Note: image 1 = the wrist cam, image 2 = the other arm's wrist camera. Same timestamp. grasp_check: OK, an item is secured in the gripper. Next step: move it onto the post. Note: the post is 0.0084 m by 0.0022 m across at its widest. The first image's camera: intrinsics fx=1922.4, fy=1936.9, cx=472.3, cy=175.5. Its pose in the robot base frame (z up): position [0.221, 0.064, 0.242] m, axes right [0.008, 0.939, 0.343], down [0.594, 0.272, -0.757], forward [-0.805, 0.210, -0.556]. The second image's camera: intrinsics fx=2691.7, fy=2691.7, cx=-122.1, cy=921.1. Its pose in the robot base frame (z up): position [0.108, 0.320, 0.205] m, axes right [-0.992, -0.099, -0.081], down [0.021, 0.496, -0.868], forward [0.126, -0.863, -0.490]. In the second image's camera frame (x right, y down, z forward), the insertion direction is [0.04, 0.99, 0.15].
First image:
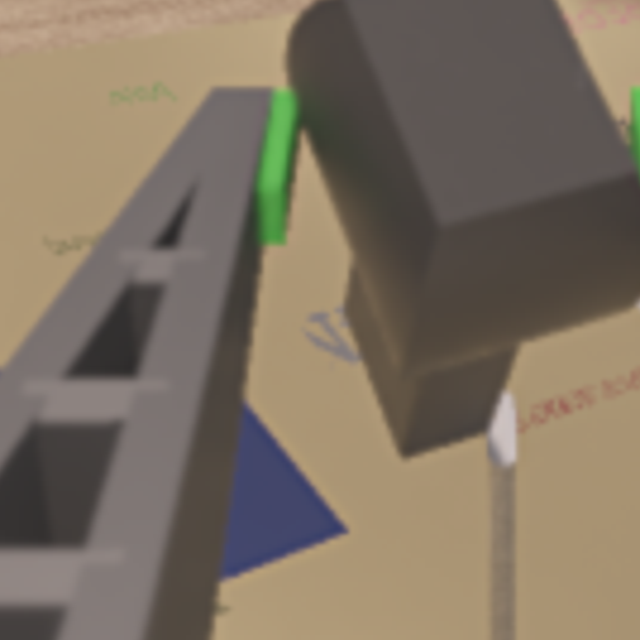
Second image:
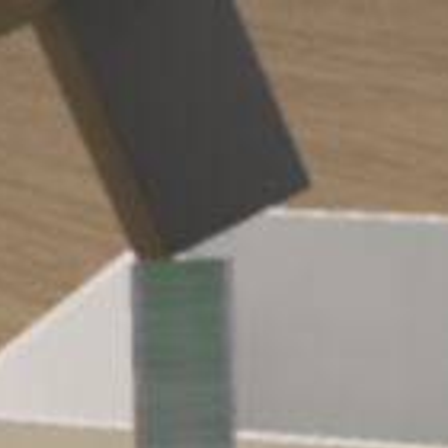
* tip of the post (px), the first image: (501, 427)
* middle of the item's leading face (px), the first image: (415, 369)
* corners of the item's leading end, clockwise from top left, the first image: (340, 307), (430, 281), (493, 433), (400, 462)
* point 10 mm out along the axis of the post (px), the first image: (500, 331)
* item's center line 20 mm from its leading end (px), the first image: (445, 249)
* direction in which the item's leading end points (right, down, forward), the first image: [-0.13, 0.51, 0.85]
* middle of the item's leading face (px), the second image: (225, 228)
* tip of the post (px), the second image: (181, 260)
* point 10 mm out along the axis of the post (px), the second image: (178, 132)
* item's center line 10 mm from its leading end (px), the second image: (176, 115)
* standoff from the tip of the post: 3 mm
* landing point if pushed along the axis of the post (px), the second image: (226, 264)
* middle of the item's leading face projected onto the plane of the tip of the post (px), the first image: (417, 396)
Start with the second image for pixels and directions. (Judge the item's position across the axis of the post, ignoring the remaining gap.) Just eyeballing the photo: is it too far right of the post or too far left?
It's too far right.
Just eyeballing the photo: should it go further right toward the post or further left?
It should go further left.
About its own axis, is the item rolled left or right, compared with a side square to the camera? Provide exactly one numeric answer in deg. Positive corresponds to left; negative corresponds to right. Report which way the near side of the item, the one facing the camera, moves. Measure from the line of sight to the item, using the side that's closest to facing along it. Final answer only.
-23
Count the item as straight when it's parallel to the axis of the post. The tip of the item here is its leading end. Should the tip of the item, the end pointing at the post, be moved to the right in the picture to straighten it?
No
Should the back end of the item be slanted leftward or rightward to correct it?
It should be slanted rightward.
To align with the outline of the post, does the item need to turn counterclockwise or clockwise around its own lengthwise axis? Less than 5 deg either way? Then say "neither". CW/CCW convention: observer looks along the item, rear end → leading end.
clockwise
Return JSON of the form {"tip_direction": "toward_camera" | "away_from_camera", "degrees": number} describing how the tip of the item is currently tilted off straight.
{"tip_direction": "away_from_camera", "degrees": 9}
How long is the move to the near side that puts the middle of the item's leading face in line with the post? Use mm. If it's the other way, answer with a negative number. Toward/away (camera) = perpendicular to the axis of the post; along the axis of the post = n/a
+7
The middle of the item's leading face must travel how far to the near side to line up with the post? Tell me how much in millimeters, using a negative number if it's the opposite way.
+7
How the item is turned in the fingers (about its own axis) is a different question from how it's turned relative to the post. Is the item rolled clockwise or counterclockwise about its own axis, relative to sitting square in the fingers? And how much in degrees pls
21 deg counterclockwise
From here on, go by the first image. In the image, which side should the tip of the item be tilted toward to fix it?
Right
